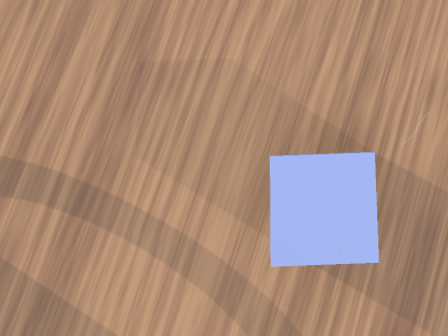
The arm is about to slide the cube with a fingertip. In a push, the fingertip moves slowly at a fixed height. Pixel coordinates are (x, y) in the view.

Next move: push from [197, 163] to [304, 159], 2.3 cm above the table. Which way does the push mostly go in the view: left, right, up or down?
right

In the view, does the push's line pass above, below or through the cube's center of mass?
Above it

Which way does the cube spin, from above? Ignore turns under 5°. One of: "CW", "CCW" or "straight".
CW
